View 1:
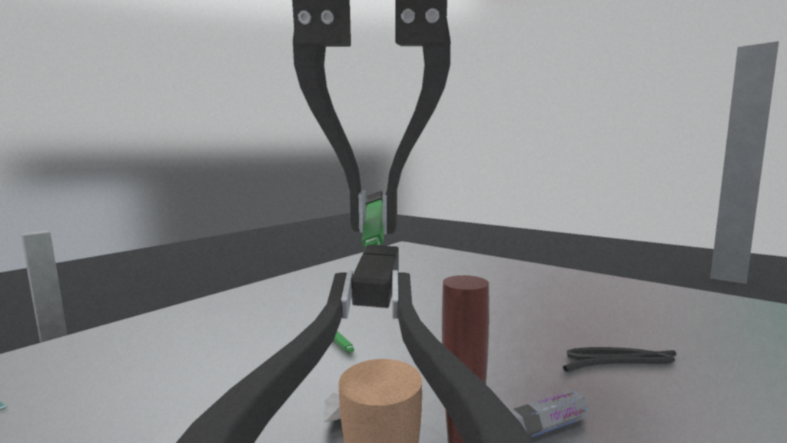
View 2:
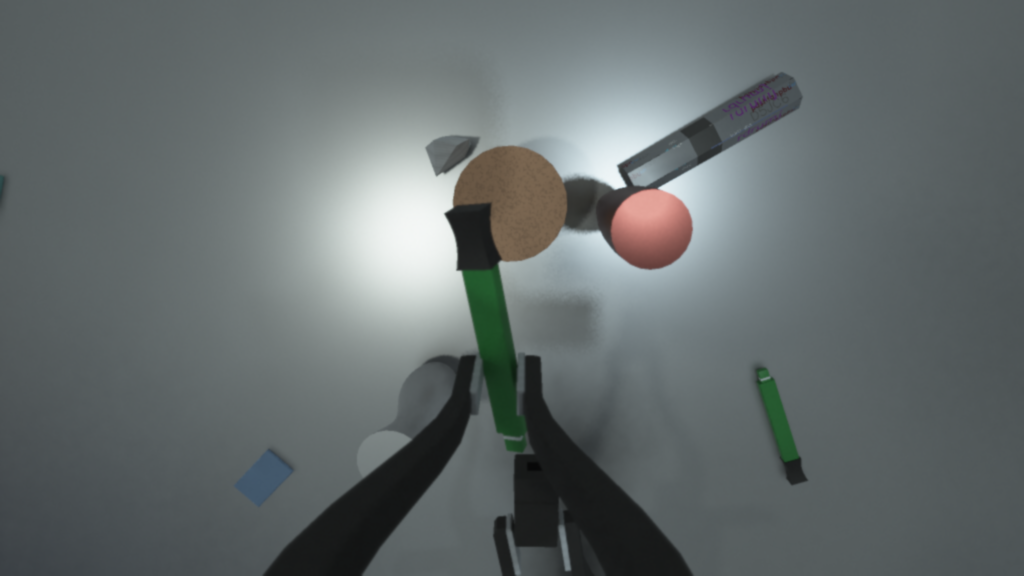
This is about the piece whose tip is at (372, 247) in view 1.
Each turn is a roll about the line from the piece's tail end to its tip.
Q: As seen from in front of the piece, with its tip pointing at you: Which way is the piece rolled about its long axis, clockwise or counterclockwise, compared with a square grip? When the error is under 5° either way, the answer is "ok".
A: counterclockwise

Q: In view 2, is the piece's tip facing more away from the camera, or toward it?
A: away

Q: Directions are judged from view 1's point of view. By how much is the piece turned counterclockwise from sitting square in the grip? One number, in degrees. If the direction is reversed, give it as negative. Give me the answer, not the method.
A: 20

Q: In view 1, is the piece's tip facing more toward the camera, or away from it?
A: toward
